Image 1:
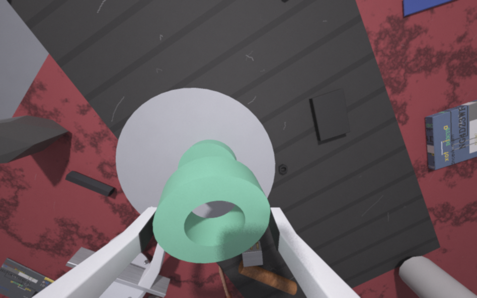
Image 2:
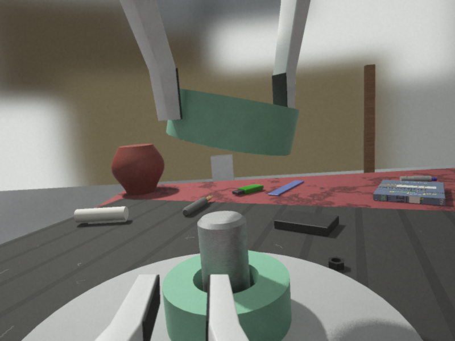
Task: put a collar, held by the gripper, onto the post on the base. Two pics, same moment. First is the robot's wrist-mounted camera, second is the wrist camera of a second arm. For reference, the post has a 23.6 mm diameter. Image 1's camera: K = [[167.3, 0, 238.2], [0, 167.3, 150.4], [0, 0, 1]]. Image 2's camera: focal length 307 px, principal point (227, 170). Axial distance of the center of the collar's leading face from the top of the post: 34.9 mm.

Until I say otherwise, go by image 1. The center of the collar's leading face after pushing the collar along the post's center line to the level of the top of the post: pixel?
(217, 177)
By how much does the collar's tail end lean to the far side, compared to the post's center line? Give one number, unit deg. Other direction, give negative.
7
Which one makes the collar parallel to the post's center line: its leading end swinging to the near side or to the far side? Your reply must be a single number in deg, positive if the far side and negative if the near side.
7
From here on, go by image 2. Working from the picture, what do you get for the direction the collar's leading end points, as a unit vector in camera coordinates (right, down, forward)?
[-0.17, 0.96, 0.20]
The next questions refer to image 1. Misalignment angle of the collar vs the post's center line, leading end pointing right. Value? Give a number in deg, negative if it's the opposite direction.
-12
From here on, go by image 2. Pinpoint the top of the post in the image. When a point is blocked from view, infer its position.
(221, 217)
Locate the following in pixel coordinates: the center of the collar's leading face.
(228, 141)
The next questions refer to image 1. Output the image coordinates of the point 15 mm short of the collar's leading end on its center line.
(214, 216)
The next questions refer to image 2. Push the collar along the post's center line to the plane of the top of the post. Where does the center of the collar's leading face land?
(233, 208)
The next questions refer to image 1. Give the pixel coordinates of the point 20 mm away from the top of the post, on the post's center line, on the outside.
(198, 197)
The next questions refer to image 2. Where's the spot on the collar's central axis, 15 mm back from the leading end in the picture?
(233, 112)
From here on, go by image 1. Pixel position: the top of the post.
(203, 185)
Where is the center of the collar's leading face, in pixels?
(213, 199)
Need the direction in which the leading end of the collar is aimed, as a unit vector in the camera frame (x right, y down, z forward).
[-0.20, -0.41, 0.89]
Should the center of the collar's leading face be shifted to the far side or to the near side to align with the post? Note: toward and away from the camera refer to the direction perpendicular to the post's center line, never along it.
far side
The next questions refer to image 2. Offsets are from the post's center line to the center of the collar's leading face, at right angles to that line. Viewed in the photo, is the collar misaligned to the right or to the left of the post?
Right
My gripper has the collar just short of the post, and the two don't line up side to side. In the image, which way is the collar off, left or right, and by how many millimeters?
Right, 6 mm
